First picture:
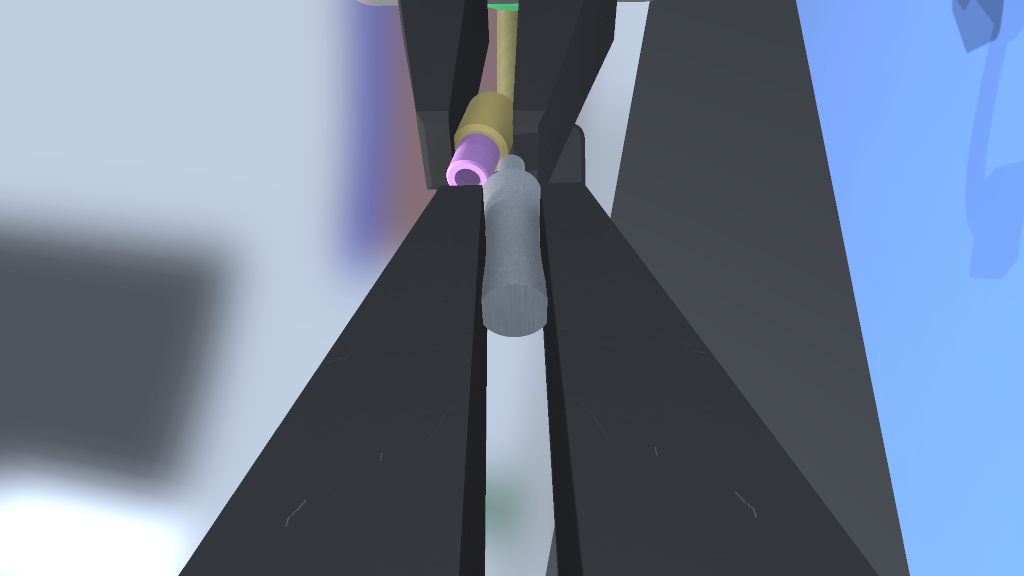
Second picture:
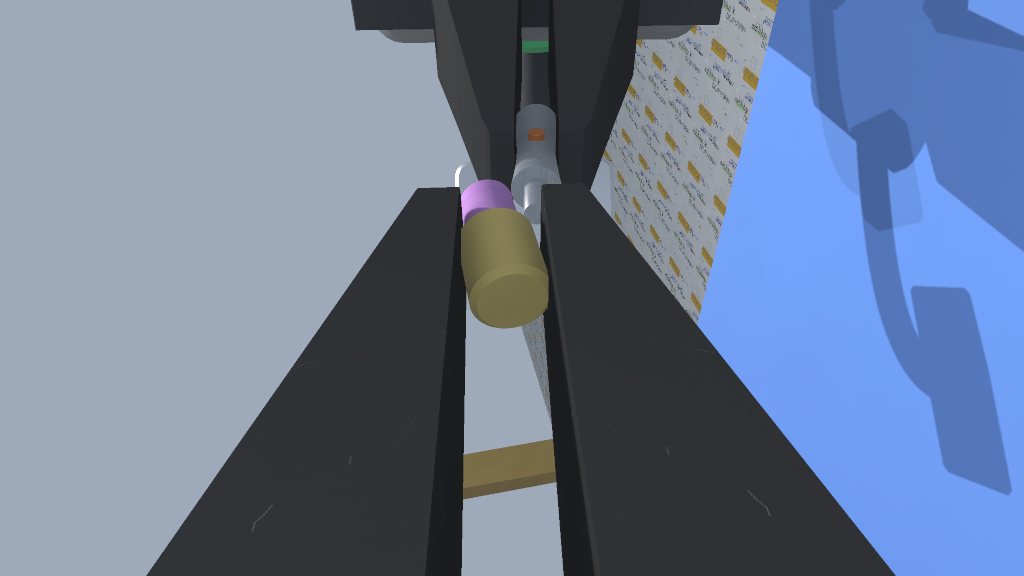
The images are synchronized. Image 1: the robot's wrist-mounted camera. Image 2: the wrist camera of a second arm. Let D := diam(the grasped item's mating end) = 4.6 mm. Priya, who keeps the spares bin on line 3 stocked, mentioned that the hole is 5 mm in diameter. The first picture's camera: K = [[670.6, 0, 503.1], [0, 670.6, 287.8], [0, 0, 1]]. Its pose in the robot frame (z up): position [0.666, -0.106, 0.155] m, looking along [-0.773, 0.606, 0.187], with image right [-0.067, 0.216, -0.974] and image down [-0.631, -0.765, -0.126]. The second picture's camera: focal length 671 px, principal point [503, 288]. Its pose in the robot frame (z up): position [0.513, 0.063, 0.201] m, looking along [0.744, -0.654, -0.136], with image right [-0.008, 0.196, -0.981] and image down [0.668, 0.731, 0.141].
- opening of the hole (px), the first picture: [467, 180]
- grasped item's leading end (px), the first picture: [511, 166]
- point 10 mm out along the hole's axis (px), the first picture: [454, 213]
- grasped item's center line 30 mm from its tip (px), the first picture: [514, 283]
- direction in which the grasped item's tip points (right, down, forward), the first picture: [0.00, -0.66, 0.75]
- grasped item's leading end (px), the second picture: [536, 214]
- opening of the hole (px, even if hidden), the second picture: [485, 200]
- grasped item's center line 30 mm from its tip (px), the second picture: [536, 136]
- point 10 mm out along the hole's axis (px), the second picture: [476, 168]
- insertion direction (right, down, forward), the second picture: [0.17, 0.65, -0.74]
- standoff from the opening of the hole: 5.9 mm
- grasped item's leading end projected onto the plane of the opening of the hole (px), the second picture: [543, 234]
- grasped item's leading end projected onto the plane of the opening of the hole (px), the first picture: [517, 147]
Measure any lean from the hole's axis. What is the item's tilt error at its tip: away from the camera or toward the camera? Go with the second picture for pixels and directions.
The tip is off by 5° toward the camera.
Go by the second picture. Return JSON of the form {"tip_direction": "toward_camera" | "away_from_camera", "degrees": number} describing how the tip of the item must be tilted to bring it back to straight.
{"tip_direction": "away_from_camera", "degrees": 5}
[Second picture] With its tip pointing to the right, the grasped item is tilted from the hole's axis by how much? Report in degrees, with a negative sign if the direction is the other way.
-11
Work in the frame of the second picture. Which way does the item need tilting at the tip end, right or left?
Right
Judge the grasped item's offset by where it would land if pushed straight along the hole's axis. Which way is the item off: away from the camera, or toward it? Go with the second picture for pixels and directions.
away
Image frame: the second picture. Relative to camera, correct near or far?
Near
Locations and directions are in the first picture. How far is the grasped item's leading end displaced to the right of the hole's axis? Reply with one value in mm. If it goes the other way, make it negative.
6.3
